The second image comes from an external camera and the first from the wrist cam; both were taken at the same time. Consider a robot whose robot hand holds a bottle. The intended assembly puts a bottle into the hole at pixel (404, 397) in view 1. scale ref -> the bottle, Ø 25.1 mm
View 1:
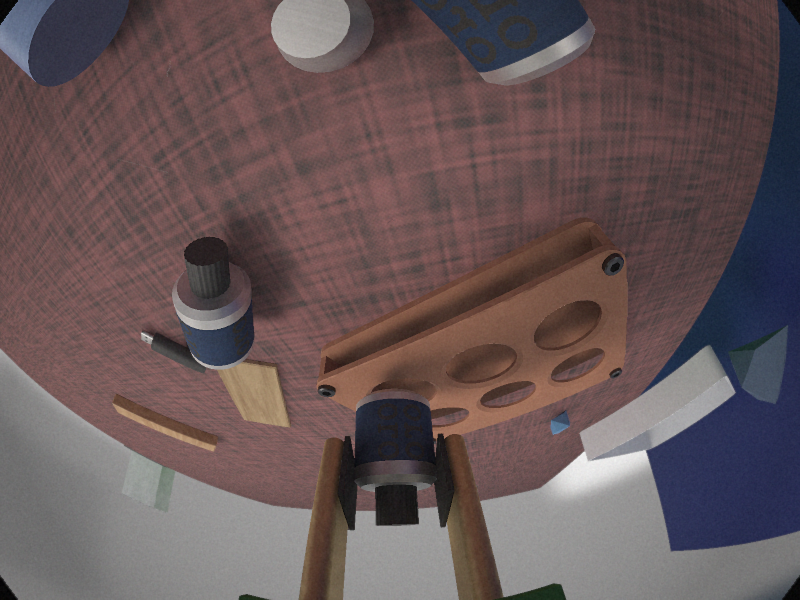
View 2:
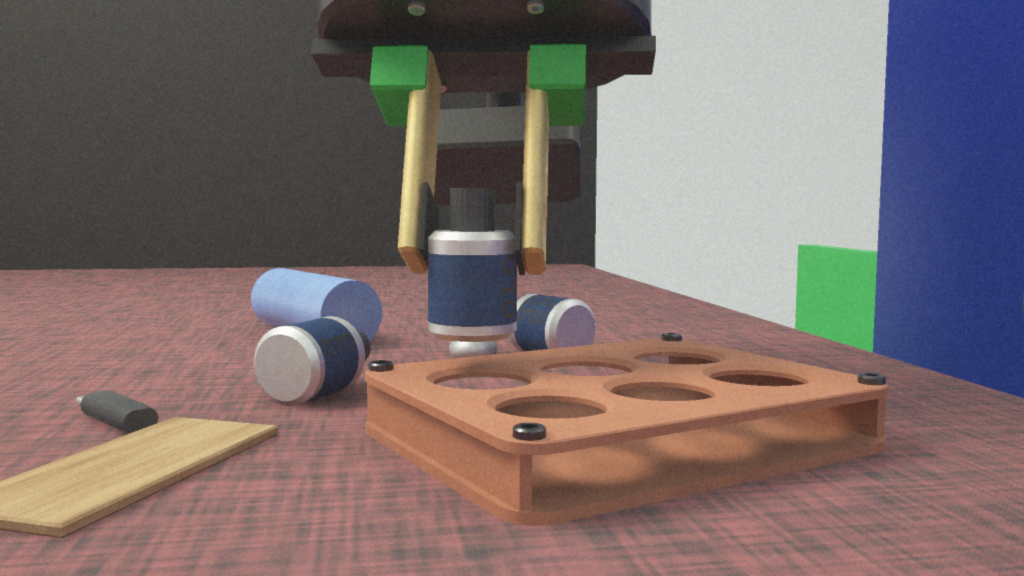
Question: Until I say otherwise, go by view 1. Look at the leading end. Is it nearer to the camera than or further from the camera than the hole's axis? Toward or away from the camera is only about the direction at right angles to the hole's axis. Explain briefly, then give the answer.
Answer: View 1: leading end at (392, 402), hole at (404, 397)
View 2: leading end at (472, 335), hole at (482, 377)
Let g be the gap along the axis, d the offset away from view 1's camera, and s the offset to the right in view 1
s ≈ -4.2 mm
In view 1 it looks 1.7 mm out along the axis: 0.9 g + 0.44 d + 0.01 s = 1.7
In view 2 it looks 11.7 mm out along the axis: 0.98 g - 0.2 d - 0.02 s = 11.7
Solving: g = 8.9 mm, d = -14.3 mm
Answer: Nearer
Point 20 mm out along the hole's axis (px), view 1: (406, 444)
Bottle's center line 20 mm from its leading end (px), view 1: (394, 458)
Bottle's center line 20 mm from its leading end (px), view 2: (472, 266)
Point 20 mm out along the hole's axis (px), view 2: (482, 303)
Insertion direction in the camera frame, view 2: [0.00, 0.99, 0.10]
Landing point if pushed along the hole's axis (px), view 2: (472, 366)
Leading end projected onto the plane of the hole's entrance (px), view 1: (392, 380)
